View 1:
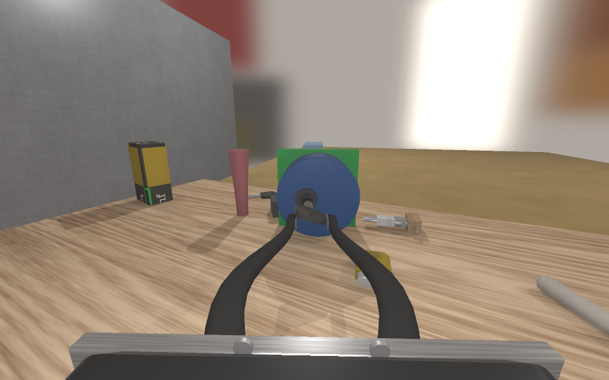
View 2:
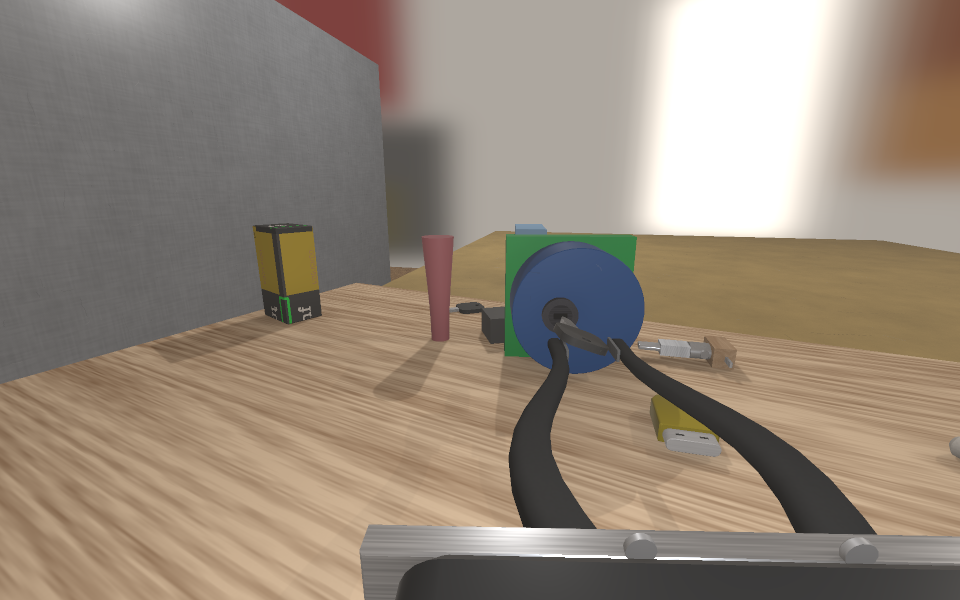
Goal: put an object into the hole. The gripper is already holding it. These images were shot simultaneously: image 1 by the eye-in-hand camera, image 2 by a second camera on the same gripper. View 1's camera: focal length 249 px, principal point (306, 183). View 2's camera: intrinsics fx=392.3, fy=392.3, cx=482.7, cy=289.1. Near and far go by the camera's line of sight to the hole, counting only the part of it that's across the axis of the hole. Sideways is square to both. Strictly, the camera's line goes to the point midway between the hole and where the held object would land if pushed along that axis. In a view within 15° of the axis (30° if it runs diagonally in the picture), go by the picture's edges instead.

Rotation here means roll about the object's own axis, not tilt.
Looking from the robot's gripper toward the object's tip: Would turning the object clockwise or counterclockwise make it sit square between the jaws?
counterclockwise

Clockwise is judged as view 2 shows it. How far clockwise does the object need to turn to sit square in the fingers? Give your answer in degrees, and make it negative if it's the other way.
-20
